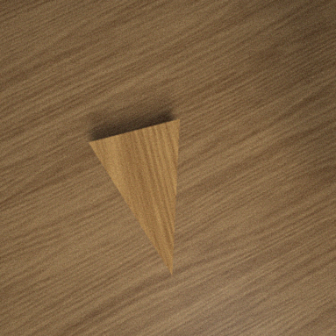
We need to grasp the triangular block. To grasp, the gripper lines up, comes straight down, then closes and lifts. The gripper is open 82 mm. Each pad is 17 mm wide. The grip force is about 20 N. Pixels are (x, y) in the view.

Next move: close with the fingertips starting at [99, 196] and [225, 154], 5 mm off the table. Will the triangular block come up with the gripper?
Yes
